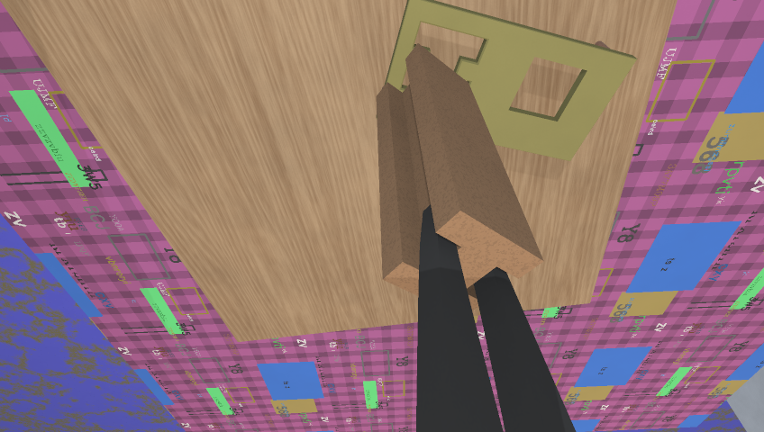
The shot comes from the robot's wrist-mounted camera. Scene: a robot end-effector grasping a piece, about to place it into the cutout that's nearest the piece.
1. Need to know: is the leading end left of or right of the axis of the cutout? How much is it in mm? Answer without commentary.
Left, 13.7 mm

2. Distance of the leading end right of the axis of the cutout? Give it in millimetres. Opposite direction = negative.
-13.7

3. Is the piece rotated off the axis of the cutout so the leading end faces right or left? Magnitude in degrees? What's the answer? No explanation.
0°

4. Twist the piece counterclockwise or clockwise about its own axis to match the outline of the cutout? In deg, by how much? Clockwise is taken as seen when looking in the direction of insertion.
Counterclockwise, 22°

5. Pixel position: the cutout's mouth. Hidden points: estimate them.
[442, 65]

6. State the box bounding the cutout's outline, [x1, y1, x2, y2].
[403, 23, 484, 101]

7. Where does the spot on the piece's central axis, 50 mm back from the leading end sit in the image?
[433, 142]

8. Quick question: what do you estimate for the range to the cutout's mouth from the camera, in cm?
24.6 cm

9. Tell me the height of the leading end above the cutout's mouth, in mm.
23.5 mm

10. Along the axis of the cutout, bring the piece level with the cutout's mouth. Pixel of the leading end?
[417, 70]

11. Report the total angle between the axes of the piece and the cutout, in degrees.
0°

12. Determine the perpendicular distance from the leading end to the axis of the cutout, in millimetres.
13.7 mm
